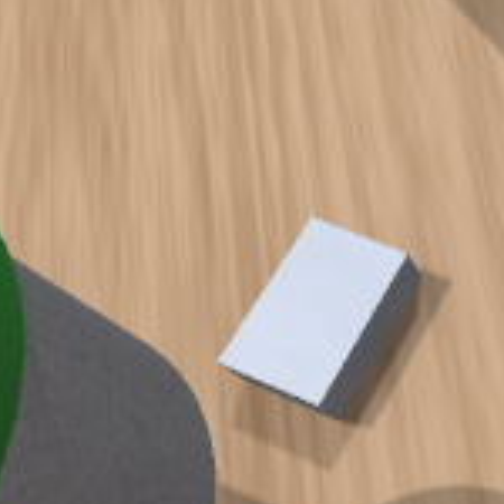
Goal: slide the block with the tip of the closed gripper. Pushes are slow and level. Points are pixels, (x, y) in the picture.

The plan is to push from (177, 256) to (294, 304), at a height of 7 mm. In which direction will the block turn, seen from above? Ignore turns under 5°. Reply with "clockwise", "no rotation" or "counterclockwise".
no rotation

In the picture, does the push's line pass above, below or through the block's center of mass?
Through it

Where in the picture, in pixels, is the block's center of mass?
(325, 316)
